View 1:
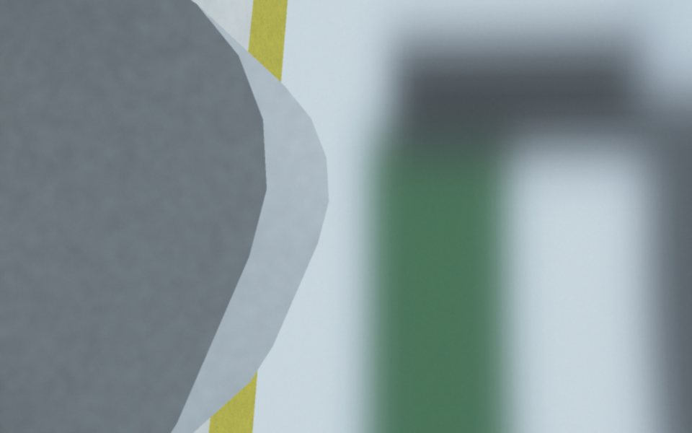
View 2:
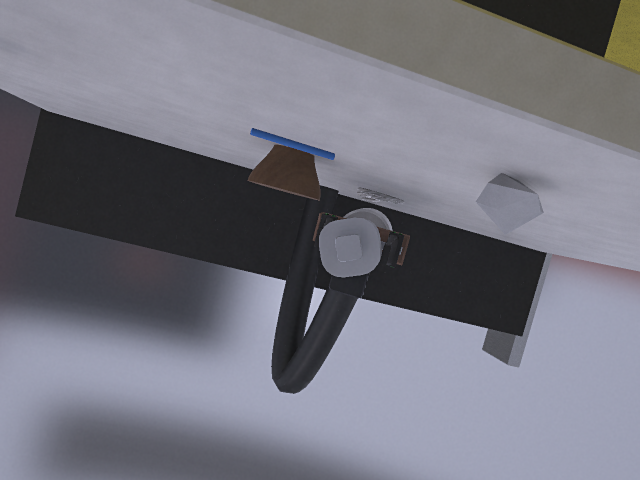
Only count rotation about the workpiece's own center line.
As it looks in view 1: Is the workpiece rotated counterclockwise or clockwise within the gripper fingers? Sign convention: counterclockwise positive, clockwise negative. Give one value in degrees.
-23.5
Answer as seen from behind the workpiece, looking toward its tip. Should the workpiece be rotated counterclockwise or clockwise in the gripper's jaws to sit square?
Counterclockwise
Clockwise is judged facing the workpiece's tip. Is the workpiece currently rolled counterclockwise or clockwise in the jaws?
Counterclockwise
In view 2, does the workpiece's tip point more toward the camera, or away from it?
Toward
